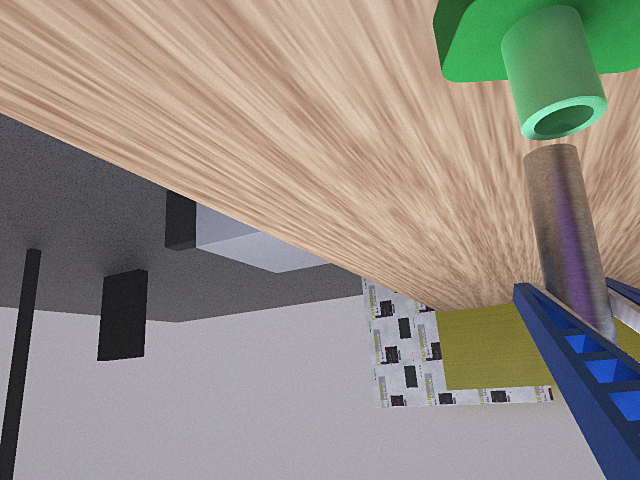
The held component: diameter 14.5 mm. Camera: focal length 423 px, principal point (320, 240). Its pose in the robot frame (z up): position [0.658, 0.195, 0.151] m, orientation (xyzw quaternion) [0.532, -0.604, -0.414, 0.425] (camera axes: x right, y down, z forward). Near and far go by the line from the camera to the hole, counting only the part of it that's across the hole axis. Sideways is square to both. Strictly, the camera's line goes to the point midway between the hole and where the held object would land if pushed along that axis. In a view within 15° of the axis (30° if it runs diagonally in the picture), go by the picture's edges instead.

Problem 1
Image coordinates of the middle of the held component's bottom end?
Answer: (549, 155)

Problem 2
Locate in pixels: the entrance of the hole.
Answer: (563, 120)

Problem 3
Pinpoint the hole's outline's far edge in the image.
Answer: (565, 131)

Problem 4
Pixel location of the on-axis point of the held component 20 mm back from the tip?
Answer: (561, 218)

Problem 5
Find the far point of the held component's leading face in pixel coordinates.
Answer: (552, 165)

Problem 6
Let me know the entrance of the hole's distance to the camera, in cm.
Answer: 14.3 cm

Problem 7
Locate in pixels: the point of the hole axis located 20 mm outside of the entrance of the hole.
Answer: (581, 185)

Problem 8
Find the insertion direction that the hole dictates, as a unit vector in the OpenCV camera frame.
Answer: [-0.07, -0.95, 0.30]

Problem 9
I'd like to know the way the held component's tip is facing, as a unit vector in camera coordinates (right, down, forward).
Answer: [-0.01, -0.95, 0.30]

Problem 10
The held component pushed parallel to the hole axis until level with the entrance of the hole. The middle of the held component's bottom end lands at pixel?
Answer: (544, 136)

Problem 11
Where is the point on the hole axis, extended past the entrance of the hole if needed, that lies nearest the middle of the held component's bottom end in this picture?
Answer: (568, 141)

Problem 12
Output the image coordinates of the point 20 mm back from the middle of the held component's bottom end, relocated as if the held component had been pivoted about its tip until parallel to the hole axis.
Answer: (565, 218)

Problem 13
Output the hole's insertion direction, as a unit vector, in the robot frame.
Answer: [0.00, 0.00, -1.00]

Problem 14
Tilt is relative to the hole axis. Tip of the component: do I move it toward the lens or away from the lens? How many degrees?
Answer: Toward the lens, 2.1°

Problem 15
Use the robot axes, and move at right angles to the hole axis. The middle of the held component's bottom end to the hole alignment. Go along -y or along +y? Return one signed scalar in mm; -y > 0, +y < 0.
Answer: 1.7

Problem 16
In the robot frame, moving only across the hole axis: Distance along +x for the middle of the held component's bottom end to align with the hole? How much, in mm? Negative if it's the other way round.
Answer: 8.3

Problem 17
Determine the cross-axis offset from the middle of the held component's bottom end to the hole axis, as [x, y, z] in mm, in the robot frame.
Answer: [8.3, -1.7, 0.0]

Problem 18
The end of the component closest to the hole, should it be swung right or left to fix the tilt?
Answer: It should be swung left.

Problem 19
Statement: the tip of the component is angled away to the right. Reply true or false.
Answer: true

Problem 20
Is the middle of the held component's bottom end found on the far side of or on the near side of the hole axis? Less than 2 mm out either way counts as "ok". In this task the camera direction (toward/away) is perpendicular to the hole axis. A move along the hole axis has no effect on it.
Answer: far side

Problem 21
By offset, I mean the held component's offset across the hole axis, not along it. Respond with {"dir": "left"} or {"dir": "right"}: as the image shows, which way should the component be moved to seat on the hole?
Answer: {"dir": "right"}
